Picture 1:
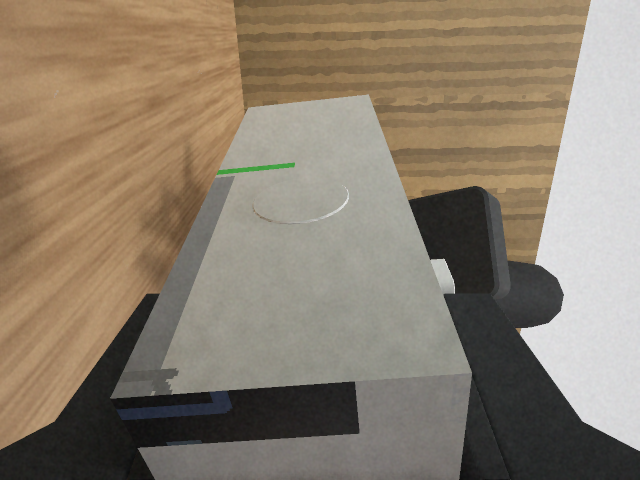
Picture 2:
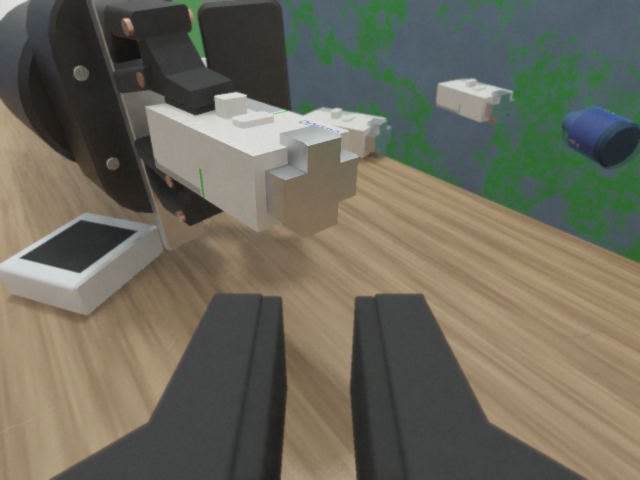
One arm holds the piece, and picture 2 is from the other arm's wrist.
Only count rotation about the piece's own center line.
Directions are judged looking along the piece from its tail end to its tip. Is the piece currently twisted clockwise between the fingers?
no
